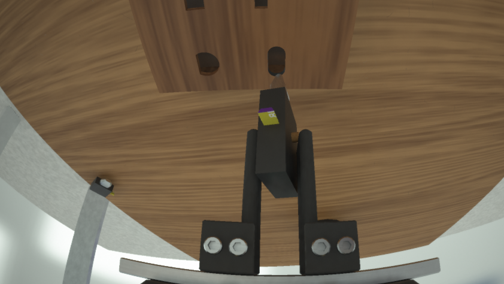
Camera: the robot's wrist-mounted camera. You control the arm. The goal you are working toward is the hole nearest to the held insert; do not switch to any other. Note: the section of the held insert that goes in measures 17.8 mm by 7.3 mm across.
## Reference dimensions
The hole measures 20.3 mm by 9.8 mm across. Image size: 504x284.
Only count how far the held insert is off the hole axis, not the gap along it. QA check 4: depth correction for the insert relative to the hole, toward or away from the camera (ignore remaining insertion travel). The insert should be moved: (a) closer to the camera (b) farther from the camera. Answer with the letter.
a
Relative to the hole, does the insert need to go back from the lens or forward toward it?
Forward toward the lens, 1 mm.
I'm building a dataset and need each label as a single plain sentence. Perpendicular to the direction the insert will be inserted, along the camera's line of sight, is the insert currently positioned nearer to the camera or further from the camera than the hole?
It is positioned further from the camera.
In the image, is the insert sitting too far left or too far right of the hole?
Right
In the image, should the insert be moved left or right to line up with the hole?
Left
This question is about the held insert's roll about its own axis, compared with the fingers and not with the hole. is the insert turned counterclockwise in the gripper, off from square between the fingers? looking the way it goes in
yes
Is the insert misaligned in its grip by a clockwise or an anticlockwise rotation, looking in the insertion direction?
Anticlockwise
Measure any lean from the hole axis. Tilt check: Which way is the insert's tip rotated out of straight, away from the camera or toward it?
The tip is rotated 9° toward the camera.
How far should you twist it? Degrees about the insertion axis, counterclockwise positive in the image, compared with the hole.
-13
